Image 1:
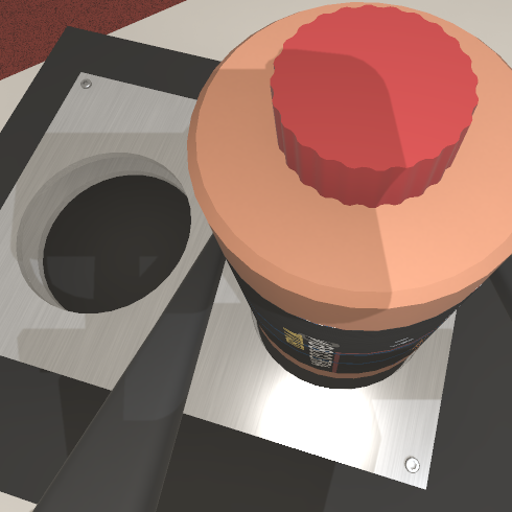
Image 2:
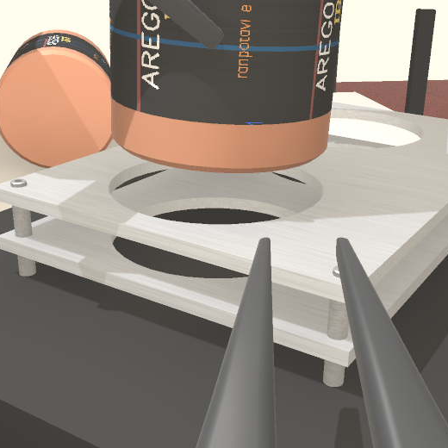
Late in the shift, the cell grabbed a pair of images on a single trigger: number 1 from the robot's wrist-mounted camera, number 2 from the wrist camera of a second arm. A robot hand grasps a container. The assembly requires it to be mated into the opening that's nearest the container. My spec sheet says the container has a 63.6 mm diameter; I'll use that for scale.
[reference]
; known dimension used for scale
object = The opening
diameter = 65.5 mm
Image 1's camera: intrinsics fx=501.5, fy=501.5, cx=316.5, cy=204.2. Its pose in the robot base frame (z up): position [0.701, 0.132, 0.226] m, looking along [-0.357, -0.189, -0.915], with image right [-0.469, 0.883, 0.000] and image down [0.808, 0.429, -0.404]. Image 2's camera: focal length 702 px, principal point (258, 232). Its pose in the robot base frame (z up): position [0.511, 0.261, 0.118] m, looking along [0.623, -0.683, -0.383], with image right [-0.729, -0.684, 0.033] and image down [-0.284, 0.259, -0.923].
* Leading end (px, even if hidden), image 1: (344, 279)
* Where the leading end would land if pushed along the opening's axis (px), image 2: (219, 185)
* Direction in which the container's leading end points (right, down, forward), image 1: [0.01, 0.44, 0.90]
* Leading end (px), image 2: (220, 141)
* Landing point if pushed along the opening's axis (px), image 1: (342, 289)
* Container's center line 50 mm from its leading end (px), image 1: (353, 218)
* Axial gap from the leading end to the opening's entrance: 13.8 mm
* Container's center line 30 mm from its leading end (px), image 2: (225, 38)
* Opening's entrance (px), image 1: (340, 292)
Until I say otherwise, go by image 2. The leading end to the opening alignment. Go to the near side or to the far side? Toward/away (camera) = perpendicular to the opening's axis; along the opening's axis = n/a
Far side
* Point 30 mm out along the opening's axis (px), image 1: (345, 268)
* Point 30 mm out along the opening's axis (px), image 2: (218, 86)
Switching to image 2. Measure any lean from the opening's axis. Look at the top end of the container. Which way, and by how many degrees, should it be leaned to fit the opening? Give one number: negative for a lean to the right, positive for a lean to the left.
+2.0°
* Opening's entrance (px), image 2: (217, 184)
